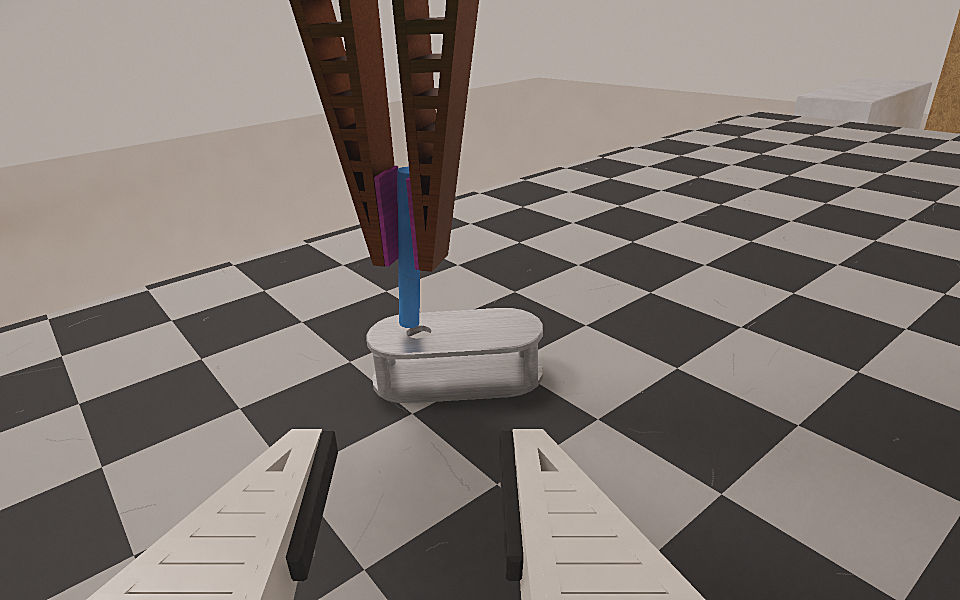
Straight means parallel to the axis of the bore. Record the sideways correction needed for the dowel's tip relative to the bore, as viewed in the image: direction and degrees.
Right, 5°
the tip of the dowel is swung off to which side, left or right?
left
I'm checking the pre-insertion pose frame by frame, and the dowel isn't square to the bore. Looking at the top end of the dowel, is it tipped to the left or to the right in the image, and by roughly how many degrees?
To the right, about 5°
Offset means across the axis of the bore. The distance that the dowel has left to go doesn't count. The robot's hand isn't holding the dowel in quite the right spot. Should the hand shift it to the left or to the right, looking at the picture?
It should shift it to the right.
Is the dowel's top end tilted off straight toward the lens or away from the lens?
Toward the lens, 3 degrees.
